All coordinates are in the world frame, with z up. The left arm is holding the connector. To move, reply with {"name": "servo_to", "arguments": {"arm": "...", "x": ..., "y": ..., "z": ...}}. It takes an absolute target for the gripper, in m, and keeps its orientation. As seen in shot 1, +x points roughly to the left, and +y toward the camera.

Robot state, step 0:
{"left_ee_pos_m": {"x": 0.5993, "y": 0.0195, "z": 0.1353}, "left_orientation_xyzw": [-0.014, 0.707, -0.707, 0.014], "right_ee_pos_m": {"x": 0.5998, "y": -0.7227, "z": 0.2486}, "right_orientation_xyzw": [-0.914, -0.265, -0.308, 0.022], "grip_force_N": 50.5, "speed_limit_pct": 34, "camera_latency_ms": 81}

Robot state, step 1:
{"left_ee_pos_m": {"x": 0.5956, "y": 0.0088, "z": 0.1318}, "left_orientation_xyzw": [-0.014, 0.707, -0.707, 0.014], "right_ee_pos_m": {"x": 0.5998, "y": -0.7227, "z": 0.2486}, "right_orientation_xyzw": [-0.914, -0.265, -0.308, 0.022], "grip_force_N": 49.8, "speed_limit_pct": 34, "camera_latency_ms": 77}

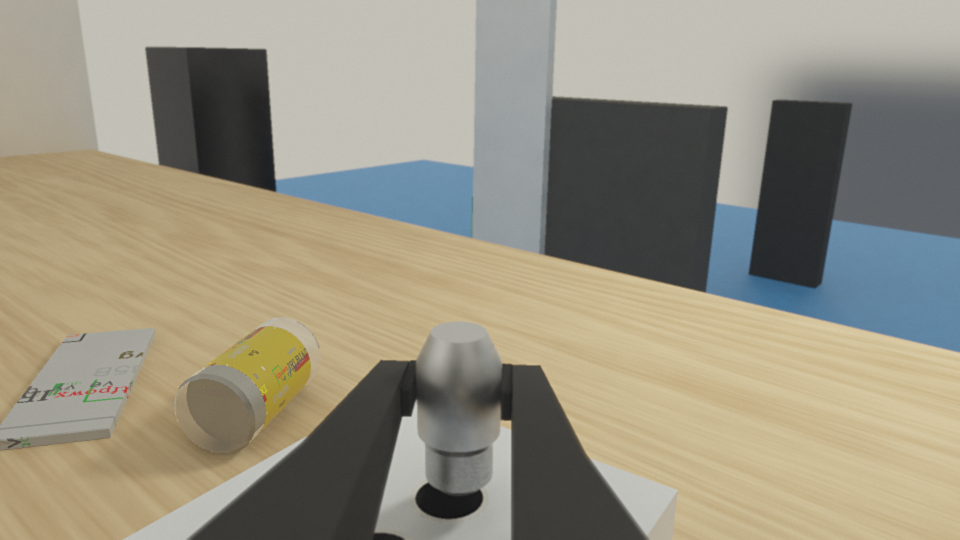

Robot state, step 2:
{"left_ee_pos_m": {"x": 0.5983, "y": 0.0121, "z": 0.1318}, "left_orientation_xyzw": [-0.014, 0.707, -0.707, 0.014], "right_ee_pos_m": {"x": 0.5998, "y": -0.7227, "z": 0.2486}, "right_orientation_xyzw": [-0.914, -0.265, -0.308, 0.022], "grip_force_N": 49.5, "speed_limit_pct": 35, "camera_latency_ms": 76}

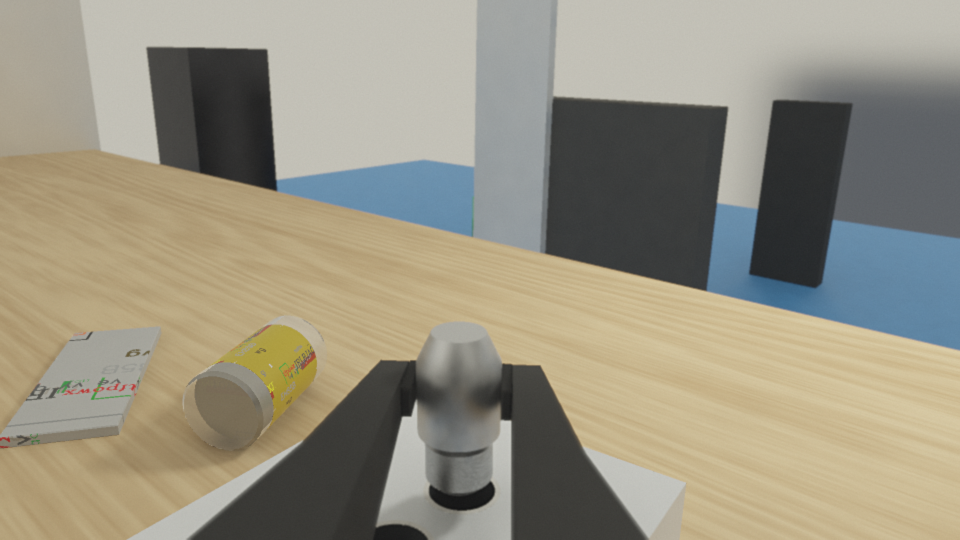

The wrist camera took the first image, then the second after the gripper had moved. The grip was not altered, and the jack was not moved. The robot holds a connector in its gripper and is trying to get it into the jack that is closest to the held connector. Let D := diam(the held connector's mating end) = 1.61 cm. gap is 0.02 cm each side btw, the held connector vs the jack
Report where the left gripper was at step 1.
{"x": 0.5956, "y": 0.0088, "z": 0.1318}
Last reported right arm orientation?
[-0.914, -0.265, -0.308, 0.022]
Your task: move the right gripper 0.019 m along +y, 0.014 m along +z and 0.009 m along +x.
{"name": "servo_to", "arguments": {"arm": "right", "x": 0.6088, "y": -0.7037, "z": 0.2626}}
